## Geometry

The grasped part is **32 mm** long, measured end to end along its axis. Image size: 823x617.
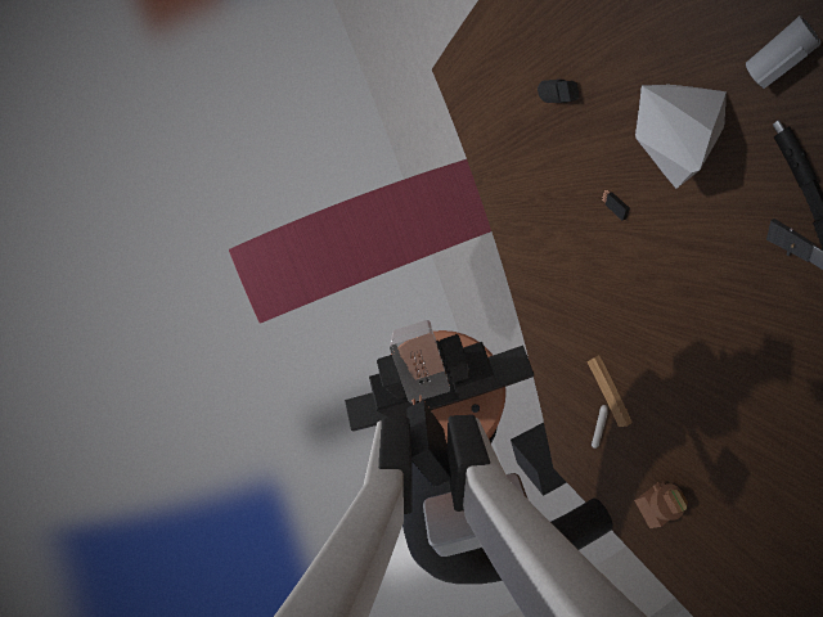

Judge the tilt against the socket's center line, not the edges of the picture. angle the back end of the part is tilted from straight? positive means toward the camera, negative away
-6°

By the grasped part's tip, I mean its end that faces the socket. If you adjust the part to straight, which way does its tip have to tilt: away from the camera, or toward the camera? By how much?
Away from the camera, 6 degrees

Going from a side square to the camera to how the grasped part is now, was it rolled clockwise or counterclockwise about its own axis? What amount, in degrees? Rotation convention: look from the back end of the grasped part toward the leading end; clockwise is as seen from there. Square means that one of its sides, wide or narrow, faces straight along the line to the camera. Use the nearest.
counterclockwise, 25 degrees

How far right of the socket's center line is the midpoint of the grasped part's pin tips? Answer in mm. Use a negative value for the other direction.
0.5

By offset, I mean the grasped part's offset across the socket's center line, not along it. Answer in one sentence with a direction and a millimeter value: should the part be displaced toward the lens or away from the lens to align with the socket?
It should be displaced 9.5 mm toward the lens.

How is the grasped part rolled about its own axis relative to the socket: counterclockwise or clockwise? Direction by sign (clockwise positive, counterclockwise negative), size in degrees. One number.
-13

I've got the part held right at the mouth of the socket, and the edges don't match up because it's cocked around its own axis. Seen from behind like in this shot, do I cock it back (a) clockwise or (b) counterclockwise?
a

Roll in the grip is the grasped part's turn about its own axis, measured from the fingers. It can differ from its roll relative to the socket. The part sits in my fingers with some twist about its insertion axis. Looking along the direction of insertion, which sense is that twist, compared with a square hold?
Counterclockwise

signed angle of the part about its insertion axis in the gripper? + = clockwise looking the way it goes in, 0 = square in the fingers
-31°
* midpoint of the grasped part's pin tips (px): (424, 409)
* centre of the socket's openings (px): (420, 369)
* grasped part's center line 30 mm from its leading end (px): (430, 465)
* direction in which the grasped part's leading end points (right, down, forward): [-0.01, -0.24, 0.97]
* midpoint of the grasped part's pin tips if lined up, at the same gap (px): (421, 383)
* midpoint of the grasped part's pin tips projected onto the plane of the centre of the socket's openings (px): (423, 392)
